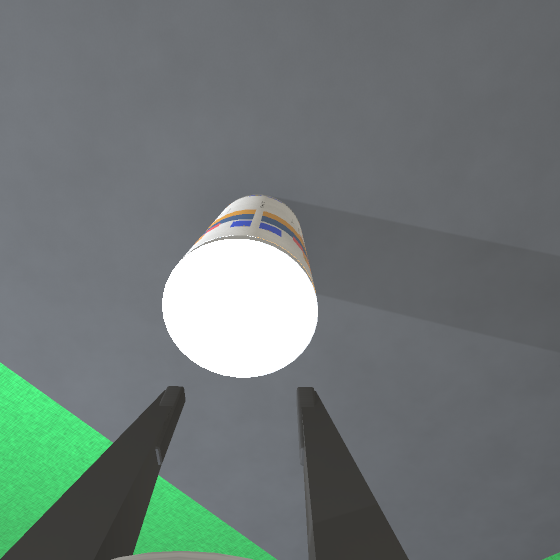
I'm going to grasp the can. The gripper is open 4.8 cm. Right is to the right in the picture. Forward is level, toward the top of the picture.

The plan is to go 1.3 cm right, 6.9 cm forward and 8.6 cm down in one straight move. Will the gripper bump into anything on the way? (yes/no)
yes
